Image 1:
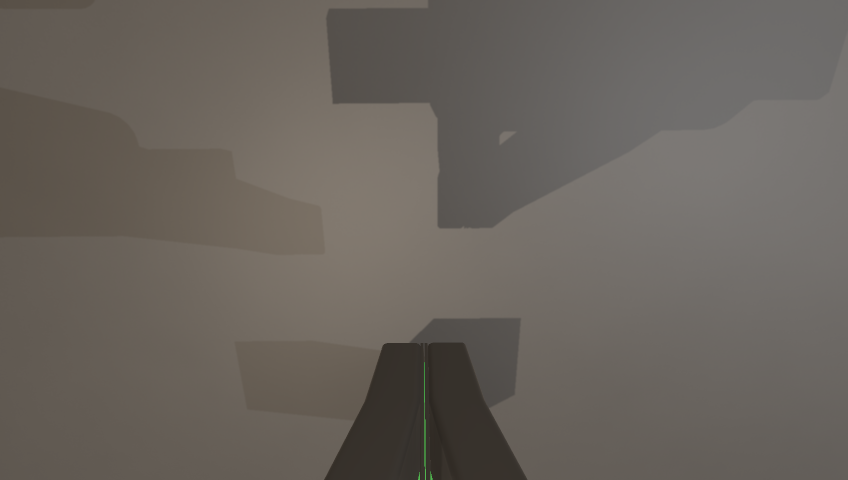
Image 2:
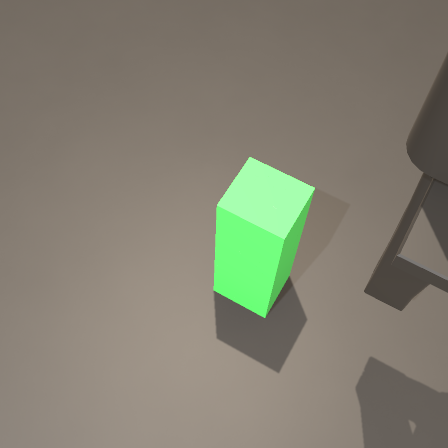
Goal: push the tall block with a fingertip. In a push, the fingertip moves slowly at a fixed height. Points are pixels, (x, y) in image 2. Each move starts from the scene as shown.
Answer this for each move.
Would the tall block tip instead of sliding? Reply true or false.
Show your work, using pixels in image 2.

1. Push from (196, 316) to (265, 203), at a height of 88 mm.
Center of mass: (258, 245)
The push is 88 mm up, and the edge of the base is 15 mm past the center of mass.
Tipping takes table friction over about 0.2, and most tables have more.
Answer: true

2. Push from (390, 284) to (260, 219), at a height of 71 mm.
Center of mass: (258, 245)
The push is 71 mm up, and the edge of the base is 17 mm past the center of mass.
Tipping takes table friction over about 0.2, and most tables have more.
Answer: true
